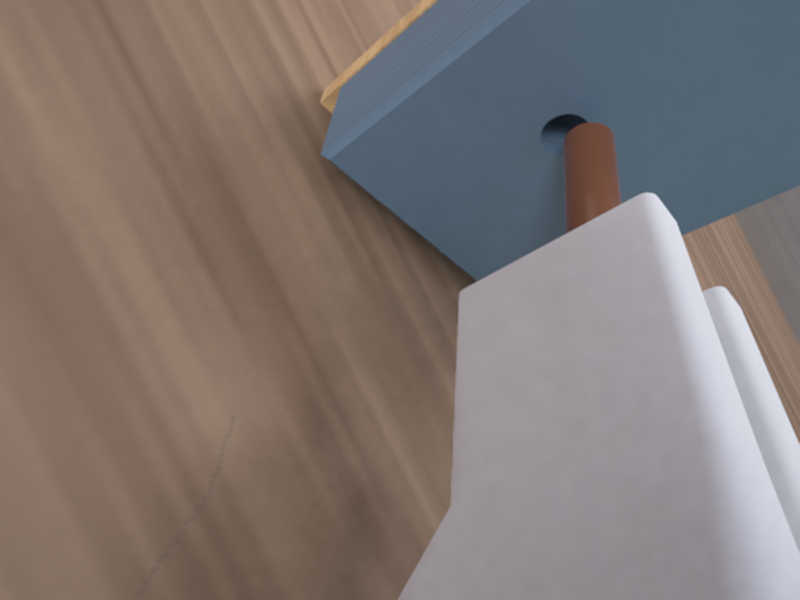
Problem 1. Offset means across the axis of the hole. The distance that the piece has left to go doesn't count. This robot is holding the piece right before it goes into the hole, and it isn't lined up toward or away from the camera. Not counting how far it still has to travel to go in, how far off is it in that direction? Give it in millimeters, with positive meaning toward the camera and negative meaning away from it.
+0.9 mm
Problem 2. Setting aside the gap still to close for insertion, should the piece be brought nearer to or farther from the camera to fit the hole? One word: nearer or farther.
farther
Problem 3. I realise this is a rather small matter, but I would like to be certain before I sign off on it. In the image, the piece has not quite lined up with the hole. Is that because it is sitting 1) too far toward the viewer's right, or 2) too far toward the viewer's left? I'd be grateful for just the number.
1
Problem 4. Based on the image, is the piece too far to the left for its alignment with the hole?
No
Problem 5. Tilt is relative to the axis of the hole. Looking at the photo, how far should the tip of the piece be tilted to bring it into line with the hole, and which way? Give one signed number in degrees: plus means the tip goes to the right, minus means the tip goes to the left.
-2°
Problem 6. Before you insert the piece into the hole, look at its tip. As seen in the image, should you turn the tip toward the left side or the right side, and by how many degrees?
The left side, 2 degrees
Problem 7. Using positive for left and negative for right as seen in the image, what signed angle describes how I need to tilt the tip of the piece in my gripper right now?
2°
